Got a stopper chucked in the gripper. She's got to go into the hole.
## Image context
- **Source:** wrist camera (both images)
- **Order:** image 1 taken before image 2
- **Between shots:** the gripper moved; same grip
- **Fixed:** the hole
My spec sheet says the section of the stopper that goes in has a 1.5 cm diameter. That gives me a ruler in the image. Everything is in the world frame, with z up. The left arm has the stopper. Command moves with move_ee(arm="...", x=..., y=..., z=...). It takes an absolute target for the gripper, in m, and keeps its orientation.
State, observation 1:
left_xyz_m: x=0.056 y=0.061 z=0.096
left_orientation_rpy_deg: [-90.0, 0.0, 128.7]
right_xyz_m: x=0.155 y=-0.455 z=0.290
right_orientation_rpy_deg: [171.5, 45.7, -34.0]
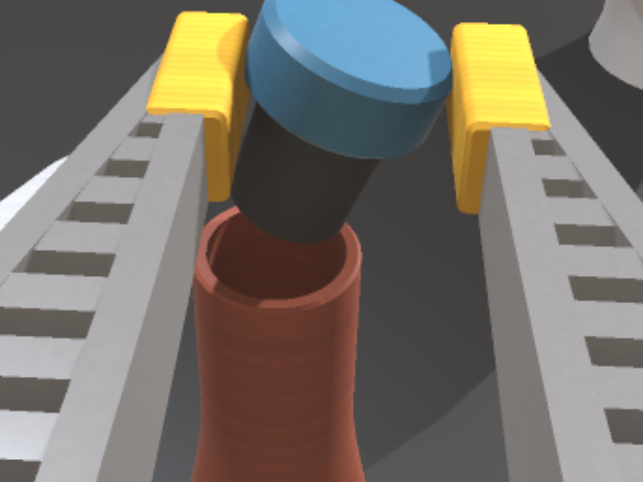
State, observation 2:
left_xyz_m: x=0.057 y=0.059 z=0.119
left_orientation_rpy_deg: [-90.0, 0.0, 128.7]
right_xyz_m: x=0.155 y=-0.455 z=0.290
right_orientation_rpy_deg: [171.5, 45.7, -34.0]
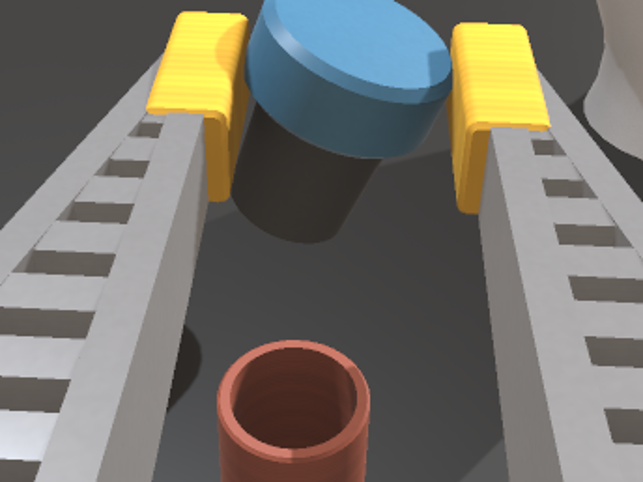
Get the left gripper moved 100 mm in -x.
move_ee(arm="left", x=-0.043, y=0.059, z=0.119)
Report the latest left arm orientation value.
[-90.0, 0.0, 128.7]
